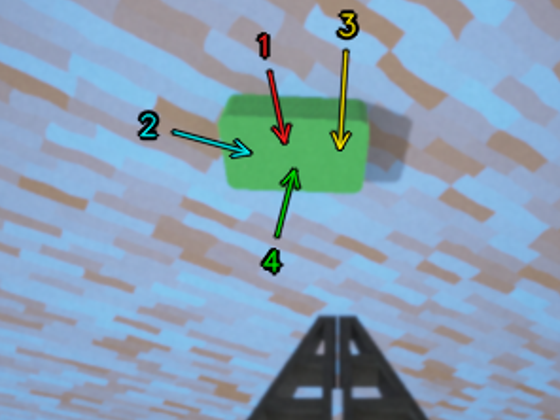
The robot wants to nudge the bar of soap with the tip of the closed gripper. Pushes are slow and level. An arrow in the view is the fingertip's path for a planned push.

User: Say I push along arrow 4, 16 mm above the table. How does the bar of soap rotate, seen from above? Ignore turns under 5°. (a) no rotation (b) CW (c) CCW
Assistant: a
